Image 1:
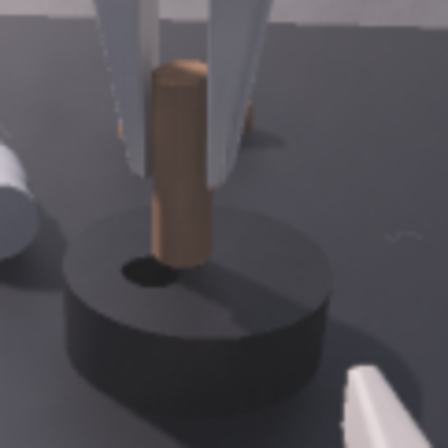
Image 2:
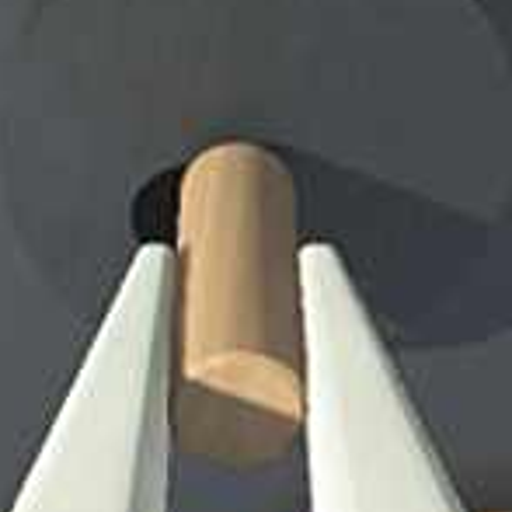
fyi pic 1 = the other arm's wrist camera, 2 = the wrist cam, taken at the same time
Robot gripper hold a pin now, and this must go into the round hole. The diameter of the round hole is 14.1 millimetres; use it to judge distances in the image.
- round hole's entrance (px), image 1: (152, 271)
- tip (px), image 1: (183, 255)
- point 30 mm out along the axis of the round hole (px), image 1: (156, 146)
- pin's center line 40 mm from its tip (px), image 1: (183, 82)
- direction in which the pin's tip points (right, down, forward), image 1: [0.01, 0.81, 0.59]
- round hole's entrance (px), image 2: (188, 216)
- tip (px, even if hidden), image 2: (237, 191)
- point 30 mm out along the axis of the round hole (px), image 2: (194, 359)
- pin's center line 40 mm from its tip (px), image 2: (238, 398)
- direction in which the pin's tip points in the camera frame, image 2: [0.00, -0.54, 0.84]
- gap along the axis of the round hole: 2.8 mm
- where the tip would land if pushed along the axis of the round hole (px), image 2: (236, 180)
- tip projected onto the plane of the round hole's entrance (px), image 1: (182, 266)
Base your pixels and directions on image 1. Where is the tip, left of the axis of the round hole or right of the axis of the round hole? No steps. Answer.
right
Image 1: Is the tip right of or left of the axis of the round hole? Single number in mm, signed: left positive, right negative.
-7.0
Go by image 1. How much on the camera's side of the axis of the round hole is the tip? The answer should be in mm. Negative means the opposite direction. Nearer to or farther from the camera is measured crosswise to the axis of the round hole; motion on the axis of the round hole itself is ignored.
-3.0
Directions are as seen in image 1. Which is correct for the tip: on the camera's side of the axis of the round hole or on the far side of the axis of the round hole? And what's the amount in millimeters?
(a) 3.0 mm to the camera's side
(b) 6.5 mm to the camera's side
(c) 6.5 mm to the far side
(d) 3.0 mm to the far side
d
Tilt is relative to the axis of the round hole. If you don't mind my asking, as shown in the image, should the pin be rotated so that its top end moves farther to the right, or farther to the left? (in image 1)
Its top end should move 3° farther to the right.
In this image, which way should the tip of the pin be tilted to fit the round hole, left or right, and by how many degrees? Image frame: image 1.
Left, 3 degrees
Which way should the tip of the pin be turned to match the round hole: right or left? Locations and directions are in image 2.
Left
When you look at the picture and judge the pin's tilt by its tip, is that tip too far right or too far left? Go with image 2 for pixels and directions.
The tip is too far right.
